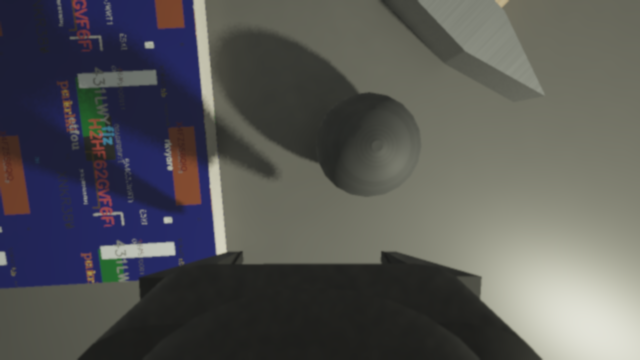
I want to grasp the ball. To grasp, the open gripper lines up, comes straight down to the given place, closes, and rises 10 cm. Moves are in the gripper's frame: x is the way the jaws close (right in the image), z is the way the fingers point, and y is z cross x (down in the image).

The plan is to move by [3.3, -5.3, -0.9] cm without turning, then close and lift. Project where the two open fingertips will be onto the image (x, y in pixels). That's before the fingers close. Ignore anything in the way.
[307, 153] and [456, 154]

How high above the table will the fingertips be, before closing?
5.5 cm

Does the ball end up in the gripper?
No.

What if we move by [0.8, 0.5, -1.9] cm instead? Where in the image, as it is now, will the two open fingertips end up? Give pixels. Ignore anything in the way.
[252, 280] and [405, 279]

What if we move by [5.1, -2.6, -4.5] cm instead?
[355, 229] and [541, 229]

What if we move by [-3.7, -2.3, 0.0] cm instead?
[168, 212] and [309, 213]

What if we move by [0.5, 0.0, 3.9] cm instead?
[264, 235] and [376, 235]

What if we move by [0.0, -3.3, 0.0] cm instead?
[242, 192] and [382, 193]

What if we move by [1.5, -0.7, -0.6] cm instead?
[271, 247] and [413, 247]
